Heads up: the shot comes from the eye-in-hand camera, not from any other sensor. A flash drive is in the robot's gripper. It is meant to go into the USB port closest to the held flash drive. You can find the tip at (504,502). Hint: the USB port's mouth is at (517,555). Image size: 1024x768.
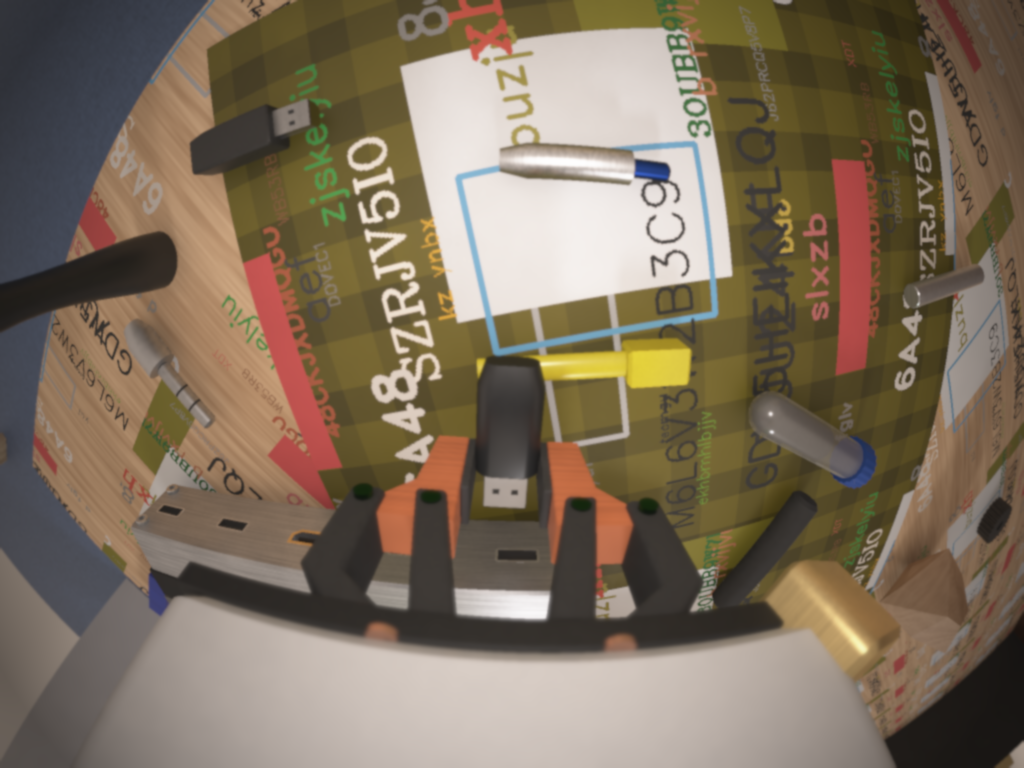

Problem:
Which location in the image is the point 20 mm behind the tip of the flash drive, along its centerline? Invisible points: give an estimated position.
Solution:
(507,444)
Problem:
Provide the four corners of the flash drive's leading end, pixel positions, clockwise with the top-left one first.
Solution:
(484,497), (524,499), (525,508), (483,506)
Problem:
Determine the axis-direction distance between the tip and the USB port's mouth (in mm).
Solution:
19.5
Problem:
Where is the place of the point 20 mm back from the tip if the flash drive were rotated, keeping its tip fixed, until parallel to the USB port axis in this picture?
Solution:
(505,444)
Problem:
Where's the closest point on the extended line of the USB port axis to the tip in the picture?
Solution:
(519,508)
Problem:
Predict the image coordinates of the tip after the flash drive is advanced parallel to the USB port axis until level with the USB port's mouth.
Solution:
(503,550)
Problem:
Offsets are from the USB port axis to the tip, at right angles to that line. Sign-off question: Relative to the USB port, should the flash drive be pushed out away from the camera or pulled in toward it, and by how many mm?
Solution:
In toward the camera, 2.2 mm
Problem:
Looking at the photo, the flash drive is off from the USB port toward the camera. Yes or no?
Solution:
No
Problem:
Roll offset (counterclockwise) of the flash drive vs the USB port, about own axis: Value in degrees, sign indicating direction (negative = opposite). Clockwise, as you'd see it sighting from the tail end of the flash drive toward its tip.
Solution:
0
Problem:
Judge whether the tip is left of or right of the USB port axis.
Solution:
left
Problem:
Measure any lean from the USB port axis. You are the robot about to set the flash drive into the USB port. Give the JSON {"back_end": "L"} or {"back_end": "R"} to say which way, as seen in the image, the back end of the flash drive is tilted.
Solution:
{"back_end": "R"}
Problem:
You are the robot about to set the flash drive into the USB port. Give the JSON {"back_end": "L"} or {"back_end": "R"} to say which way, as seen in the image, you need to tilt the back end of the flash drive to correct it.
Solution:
{"back_end": "L"}
